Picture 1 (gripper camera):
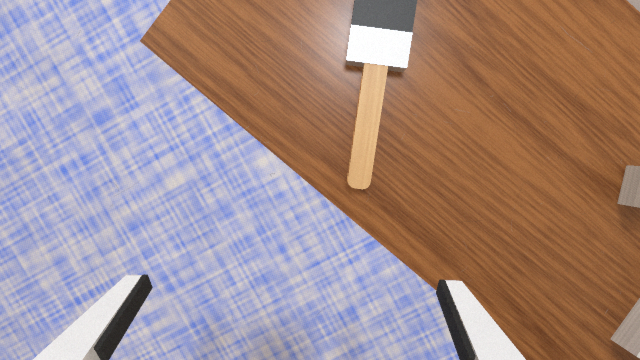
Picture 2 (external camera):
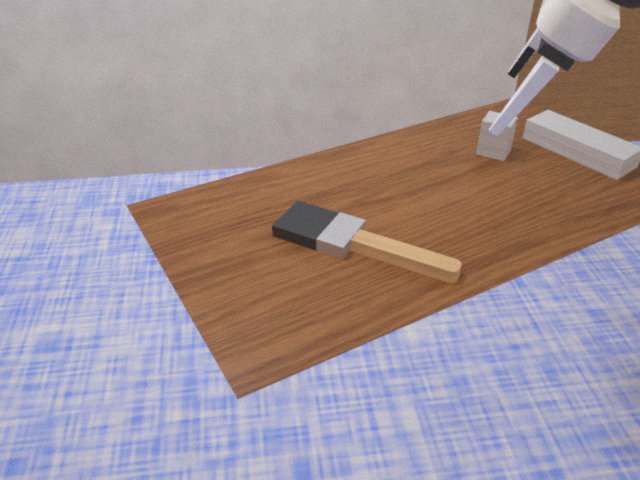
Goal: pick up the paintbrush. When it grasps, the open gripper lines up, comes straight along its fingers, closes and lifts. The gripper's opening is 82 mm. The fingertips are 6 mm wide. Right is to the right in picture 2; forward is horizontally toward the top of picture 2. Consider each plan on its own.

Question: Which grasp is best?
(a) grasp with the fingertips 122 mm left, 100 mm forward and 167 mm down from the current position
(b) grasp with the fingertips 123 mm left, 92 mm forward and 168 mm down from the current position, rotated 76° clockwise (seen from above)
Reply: (a)

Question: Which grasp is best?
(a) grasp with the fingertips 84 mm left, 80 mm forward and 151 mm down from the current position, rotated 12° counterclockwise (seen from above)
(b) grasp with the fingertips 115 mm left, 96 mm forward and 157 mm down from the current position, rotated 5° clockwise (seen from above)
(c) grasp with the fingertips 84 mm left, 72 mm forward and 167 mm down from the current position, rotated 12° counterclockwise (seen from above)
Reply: (c)

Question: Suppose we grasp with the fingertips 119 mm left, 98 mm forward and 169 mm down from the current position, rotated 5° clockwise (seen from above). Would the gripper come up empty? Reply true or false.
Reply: false

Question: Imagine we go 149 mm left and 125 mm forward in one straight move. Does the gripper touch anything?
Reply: No.

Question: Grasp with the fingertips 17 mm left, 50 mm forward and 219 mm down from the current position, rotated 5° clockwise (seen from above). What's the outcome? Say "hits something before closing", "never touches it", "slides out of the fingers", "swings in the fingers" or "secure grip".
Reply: hits something before closing

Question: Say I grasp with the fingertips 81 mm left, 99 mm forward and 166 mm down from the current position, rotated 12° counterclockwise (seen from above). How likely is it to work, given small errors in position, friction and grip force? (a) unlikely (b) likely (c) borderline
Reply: c

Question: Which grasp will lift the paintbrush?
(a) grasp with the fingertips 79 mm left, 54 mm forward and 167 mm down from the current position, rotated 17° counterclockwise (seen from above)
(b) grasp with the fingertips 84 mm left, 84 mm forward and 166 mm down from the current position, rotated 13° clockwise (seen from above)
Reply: (b)

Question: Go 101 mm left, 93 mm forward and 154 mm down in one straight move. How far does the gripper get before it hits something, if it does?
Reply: All the way

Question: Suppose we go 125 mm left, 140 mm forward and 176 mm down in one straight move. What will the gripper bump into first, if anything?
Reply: The paintbrush

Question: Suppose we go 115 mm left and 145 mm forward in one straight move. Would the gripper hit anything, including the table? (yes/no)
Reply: no
